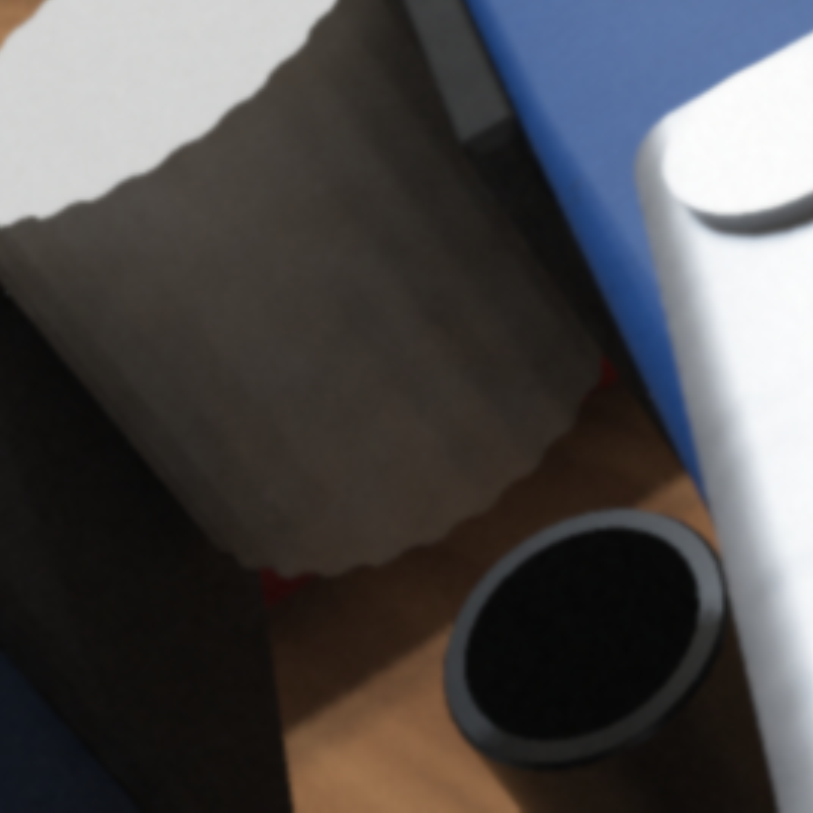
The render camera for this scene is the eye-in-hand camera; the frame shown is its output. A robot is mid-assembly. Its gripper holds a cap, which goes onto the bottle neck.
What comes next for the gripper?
It's lined up and straight, so slide it straight on.
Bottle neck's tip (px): (578, 629)
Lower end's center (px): (394, 379)
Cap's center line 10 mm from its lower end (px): (246, 182)
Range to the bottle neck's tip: 8.6 cm
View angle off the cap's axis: 56°
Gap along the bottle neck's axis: 13.8 mm
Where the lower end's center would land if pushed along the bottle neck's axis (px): (578, 628)
